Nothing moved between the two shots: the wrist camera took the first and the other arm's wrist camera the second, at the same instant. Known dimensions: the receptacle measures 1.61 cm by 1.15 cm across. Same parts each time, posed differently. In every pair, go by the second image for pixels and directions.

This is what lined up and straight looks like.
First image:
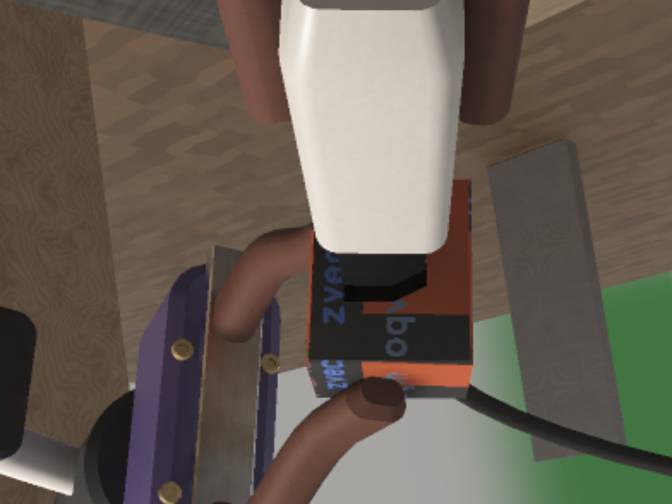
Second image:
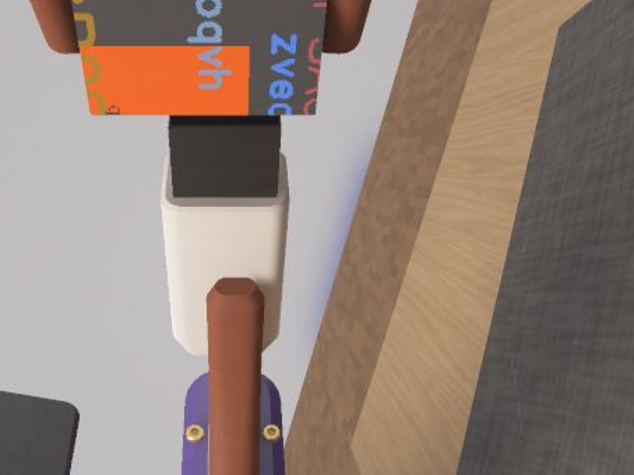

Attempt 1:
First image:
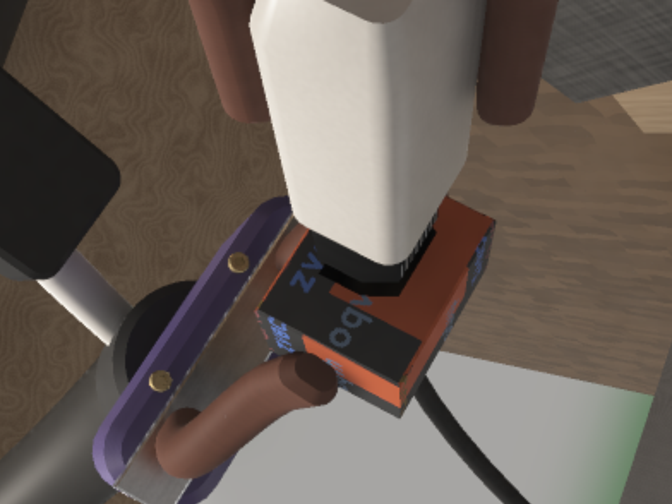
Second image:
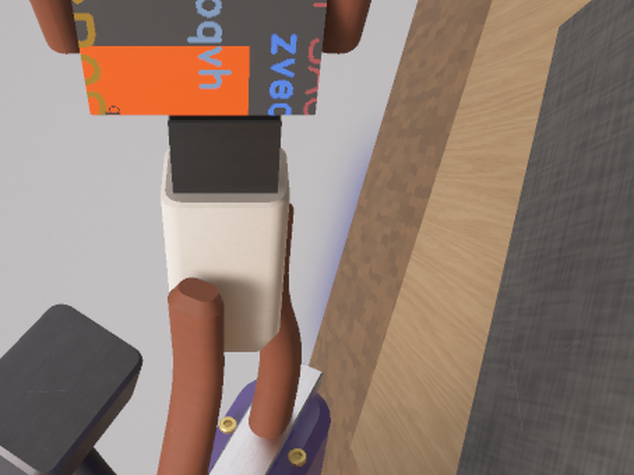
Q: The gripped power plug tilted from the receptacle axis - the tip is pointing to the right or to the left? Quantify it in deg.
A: 0°
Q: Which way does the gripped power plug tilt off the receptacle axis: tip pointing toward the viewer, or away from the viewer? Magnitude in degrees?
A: 0°
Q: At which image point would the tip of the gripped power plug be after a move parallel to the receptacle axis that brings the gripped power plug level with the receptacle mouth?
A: (224, 72)
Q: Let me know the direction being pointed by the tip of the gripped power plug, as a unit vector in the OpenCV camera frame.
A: [0.00, -0.68, -0.73]

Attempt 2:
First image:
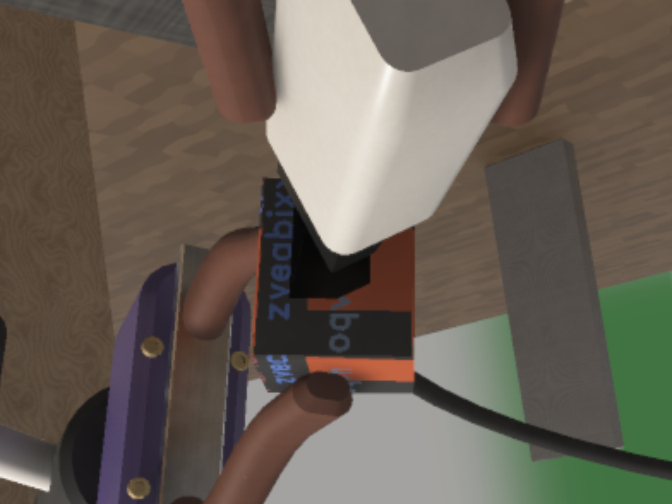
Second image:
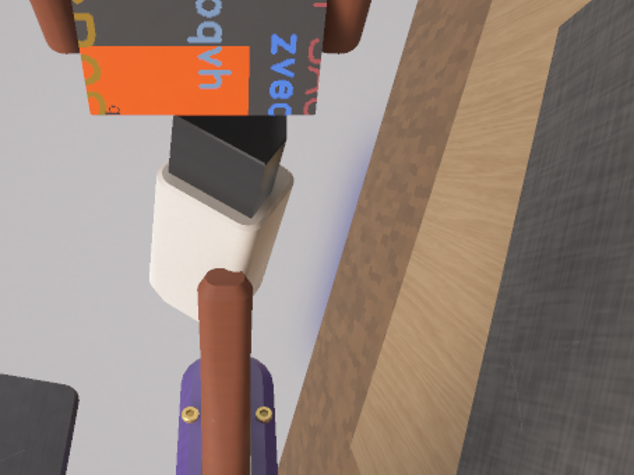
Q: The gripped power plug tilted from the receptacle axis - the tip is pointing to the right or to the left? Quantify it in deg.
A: Right, 8°
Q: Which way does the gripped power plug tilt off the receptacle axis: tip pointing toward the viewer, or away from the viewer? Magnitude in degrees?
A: Toward, 11°
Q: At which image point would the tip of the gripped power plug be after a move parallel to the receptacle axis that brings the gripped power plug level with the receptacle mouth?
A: (238, 66)
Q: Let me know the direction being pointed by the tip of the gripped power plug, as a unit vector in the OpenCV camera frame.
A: [0.13, -0.53, -0.84]

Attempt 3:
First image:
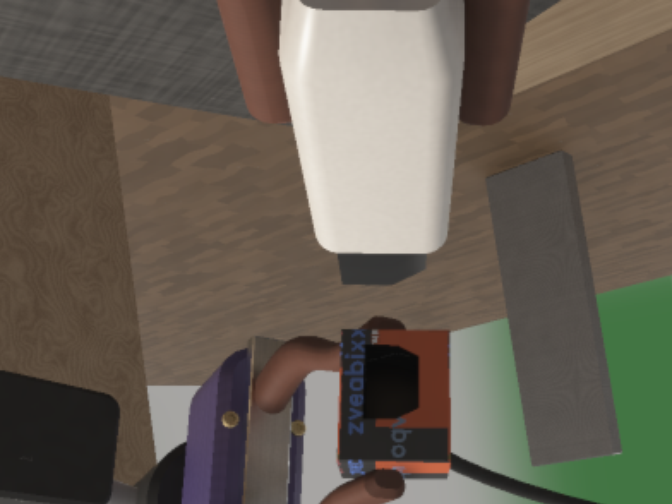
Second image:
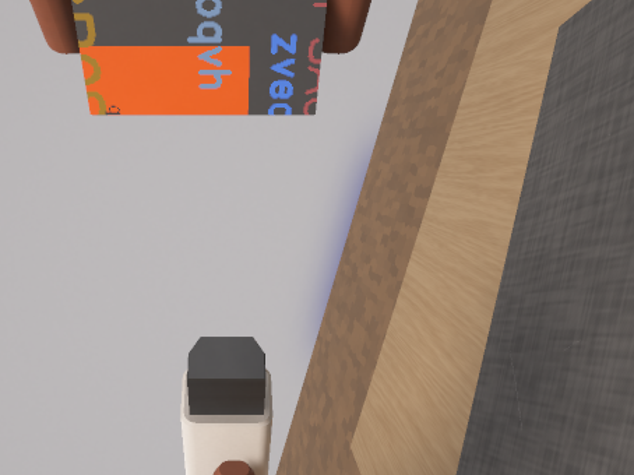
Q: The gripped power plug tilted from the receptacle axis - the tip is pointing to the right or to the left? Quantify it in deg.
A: 0°
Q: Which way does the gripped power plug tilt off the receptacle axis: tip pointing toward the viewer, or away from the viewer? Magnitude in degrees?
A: 0°
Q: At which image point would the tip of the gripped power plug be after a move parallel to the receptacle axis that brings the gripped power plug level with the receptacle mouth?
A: (225, 72)
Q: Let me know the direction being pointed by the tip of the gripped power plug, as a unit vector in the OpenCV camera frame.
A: [0.00, -0.68, -0.73]
